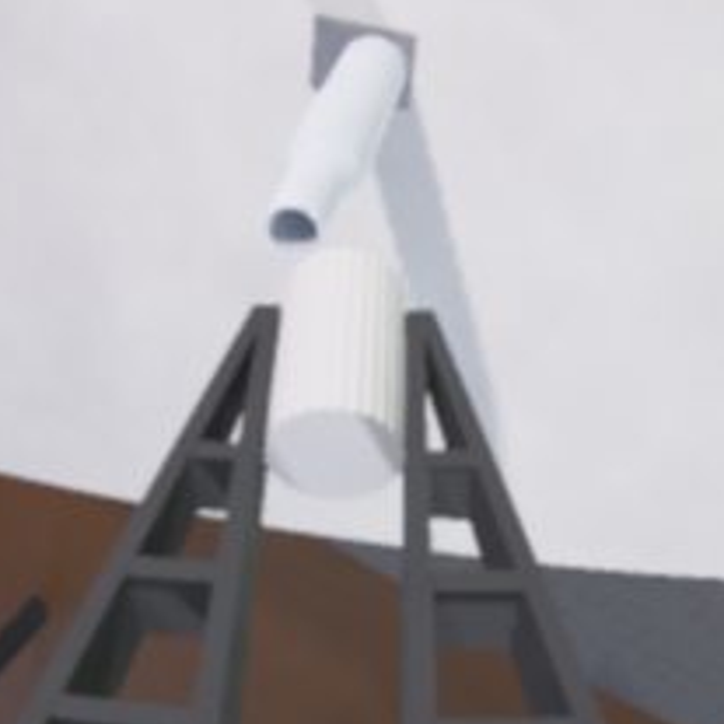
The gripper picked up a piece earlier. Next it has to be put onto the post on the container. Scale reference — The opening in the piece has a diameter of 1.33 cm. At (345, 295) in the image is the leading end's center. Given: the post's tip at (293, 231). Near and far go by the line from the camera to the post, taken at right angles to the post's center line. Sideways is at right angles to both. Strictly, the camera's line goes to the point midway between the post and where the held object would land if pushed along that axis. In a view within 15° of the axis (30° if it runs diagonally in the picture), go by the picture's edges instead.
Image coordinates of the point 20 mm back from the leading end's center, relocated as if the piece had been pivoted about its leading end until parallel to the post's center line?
(316, 378)
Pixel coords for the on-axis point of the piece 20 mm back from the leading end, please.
(338, 390)
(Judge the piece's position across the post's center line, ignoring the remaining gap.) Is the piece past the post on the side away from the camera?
No
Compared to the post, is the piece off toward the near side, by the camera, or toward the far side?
Toward the near side, 18 mm.
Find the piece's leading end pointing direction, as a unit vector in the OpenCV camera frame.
[0.02, -0.56, 0.83]
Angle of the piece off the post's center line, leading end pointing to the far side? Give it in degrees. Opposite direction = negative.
-2
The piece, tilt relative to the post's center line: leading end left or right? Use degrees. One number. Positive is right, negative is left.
-10
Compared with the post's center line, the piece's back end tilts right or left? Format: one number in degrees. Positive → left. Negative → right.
-10
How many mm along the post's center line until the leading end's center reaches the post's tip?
39 mm
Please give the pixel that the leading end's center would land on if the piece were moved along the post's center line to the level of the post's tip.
(386, 178)
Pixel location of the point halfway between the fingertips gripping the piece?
(343, 327)
